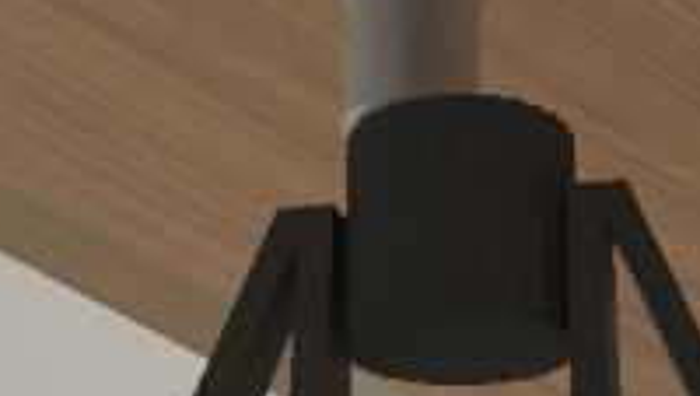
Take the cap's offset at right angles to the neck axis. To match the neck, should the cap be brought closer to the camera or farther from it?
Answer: Farther
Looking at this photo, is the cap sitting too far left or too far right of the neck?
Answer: It's sitting too far right.
